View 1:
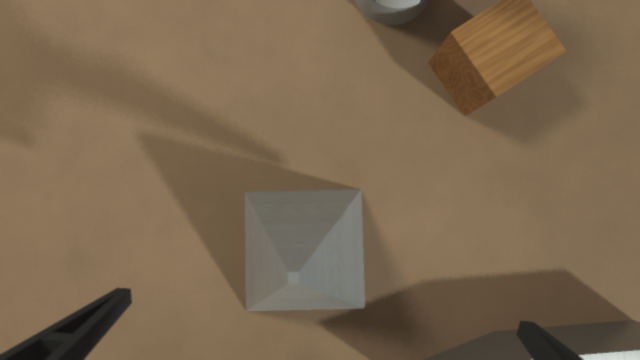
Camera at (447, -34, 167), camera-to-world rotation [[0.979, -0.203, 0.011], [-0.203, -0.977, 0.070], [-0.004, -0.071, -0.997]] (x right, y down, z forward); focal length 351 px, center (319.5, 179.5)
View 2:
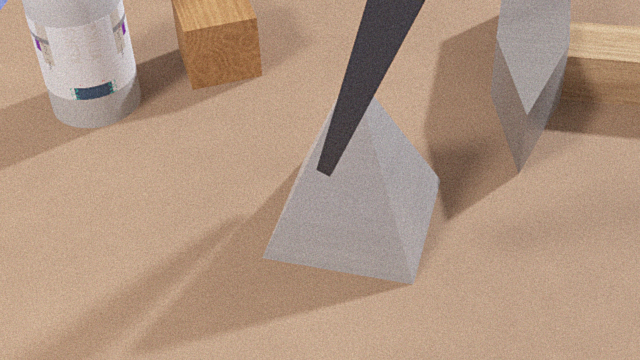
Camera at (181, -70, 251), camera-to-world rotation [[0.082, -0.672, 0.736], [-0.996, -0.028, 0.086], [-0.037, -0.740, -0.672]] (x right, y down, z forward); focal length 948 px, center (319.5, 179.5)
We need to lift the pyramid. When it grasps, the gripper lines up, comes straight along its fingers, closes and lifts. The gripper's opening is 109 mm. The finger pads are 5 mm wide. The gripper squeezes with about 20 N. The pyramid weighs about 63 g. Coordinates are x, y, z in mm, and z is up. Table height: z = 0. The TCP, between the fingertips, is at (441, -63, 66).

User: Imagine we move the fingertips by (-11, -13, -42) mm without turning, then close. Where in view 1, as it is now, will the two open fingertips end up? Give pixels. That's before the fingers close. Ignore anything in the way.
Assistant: (165, 306) and (439, 328)

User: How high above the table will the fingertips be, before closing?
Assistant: 25 mm

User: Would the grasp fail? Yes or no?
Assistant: Yes
